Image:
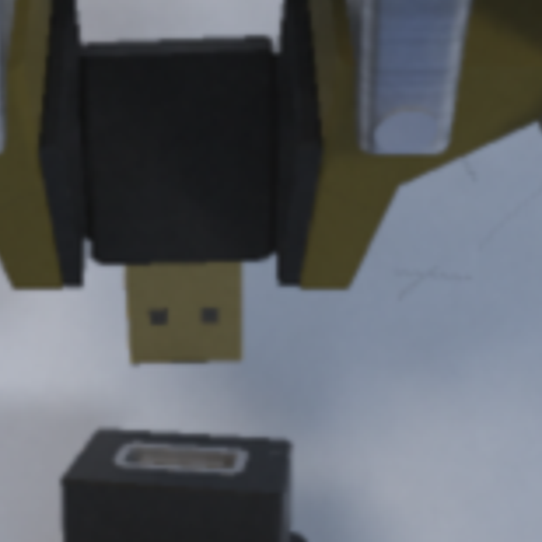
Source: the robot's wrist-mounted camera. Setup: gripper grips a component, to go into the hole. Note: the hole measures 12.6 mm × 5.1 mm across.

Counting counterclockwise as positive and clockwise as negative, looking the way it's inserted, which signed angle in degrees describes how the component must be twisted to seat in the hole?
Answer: -10°
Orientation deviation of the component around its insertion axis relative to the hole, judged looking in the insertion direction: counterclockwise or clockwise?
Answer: counterclockwise
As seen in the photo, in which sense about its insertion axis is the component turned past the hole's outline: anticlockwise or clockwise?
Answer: anticlockwise
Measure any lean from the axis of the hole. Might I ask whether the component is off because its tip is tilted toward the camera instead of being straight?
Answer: No
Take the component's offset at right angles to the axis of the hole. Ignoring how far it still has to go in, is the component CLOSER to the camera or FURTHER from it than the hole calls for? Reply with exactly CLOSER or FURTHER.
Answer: CLOSER
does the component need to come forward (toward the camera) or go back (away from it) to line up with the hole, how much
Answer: back, 3.9 mm
